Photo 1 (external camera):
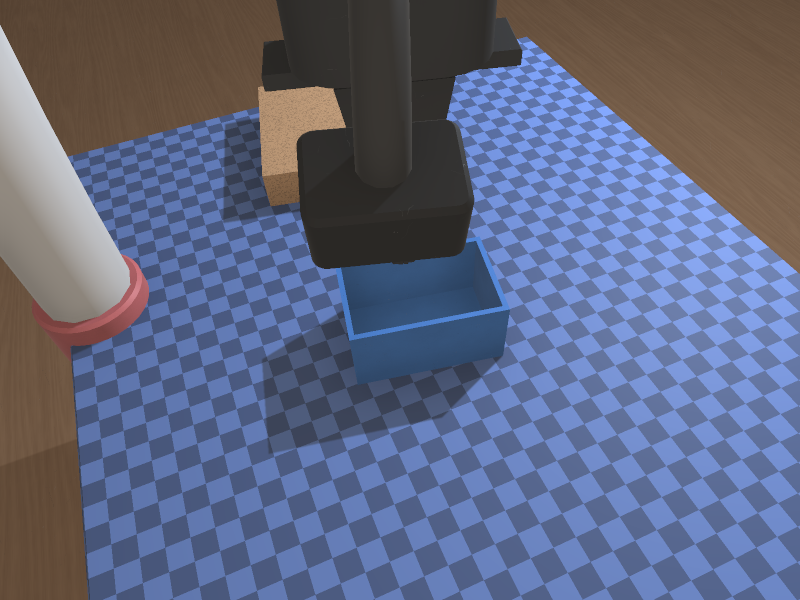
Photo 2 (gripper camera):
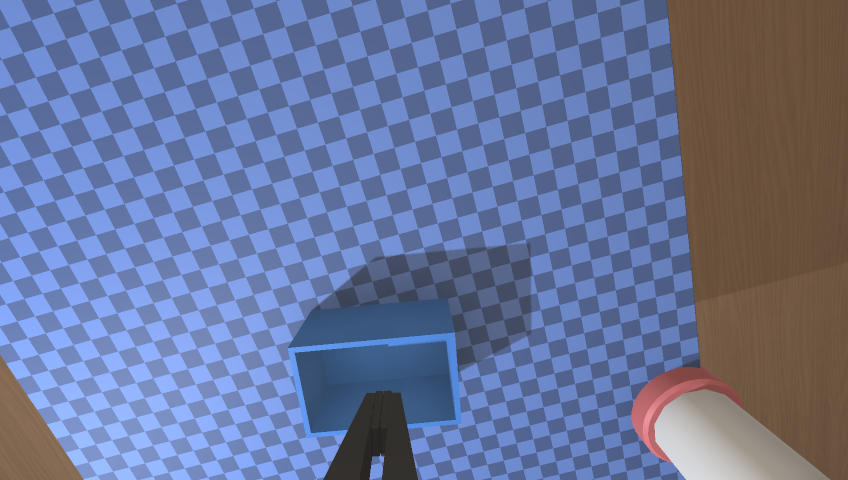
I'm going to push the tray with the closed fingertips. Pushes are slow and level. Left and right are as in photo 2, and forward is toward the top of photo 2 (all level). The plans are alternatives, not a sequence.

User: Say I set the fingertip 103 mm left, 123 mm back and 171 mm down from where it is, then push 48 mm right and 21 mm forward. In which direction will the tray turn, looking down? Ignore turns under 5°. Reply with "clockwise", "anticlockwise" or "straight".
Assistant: straight

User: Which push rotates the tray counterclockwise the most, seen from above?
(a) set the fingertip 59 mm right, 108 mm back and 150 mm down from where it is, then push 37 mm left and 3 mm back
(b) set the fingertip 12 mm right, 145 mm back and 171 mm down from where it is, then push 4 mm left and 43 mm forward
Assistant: (b)
